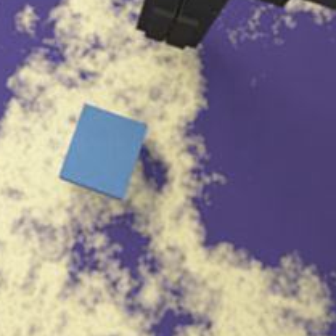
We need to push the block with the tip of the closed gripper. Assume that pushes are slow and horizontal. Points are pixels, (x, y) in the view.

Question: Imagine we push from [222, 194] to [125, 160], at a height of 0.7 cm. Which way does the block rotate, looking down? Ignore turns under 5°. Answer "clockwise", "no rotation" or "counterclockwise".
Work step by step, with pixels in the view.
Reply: In the view, it goes mostly left.
The center of mass is at [102, 152].
The push's line passes through the center of mass.
Pushing left, through the center of mass, slides it with almost no turn.
Answer: no rotation
